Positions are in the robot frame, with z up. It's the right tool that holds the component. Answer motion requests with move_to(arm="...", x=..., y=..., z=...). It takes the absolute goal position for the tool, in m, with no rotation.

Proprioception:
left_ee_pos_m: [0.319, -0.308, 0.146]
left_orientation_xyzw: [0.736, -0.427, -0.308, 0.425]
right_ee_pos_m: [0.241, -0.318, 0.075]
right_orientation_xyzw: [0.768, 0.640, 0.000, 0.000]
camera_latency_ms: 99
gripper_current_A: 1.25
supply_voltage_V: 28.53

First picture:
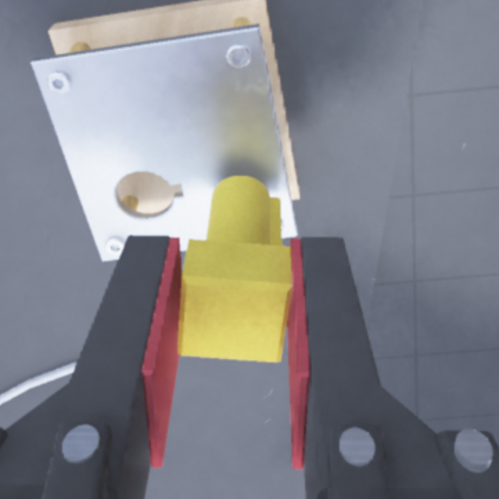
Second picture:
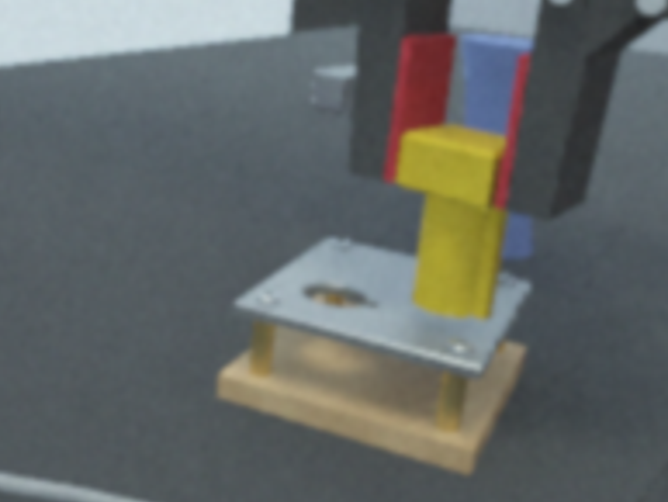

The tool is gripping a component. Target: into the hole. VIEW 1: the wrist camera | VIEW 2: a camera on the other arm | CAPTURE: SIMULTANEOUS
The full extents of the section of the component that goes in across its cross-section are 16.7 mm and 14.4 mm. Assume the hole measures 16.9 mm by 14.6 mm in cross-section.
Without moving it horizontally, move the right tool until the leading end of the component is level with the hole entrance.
move_to(arm="right", x=0.241, y=-0.318, z=0.071)
